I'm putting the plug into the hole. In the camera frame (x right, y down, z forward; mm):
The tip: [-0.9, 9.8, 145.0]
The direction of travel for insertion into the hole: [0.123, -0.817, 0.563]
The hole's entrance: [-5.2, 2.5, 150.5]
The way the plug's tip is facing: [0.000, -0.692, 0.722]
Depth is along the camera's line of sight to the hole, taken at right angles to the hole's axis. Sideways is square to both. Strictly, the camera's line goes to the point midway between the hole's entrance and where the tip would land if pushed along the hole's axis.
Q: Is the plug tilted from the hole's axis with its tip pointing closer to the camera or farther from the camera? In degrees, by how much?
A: farther, 12 degrees

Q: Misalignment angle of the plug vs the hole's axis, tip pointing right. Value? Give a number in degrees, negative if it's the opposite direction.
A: -6

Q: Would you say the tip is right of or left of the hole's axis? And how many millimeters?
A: right, 5.4 mm

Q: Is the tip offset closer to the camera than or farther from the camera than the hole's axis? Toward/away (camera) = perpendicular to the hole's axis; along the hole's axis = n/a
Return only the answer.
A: closer
